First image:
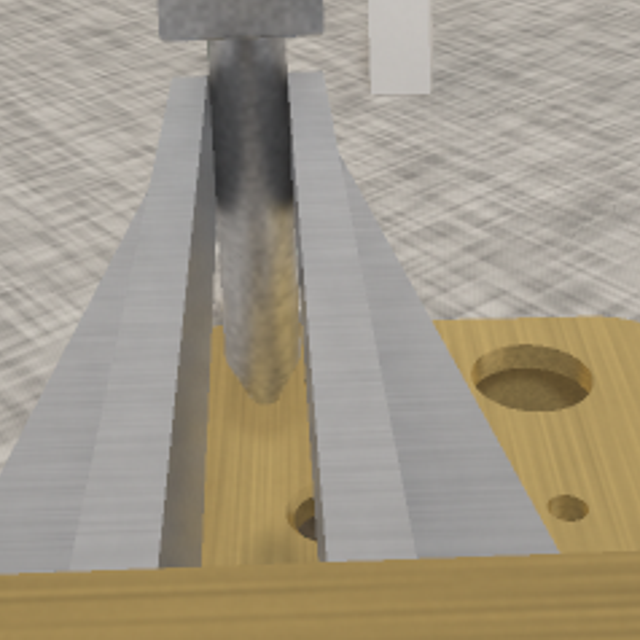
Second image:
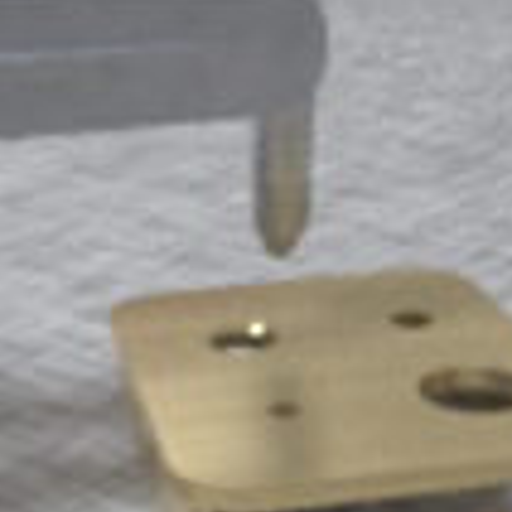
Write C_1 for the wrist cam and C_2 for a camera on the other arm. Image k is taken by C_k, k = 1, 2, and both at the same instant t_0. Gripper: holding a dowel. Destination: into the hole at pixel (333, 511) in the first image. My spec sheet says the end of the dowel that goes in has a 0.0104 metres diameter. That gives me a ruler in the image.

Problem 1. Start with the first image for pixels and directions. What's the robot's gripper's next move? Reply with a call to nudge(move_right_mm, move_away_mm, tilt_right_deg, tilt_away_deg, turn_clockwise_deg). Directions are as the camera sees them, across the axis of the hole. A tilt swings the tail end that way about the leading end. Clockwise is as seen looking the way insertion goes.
nudge(8.5, -9.2, 0, -2, 0)
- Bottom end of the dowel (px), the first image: (265, 397)
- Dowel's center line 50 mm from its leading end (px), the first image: (246, 49)
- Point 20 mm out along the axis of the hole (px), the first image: (328, 376)
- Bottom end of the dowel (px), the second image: (278, 254)
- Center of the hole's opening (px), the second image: (241, 338)
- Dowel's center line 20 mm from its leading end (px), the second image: (282, 142)
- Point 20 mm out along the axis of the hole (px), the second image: (239, 227)
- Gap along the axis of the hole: 11 mm
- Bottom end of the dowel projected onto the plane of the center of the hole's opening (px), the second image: (279, 315)
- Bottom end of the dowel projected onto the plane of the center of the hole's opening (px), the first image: (269, 470)

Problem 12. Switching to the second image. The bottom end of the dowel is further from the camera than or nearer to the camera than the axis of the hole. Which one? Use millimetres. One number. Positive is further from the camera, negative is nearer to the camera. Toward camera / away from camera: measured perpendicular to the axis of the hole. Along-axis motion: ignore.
11

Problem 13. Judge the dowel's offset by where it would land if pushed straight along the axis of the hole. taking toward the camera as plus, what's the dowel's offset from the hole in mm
-11 mm
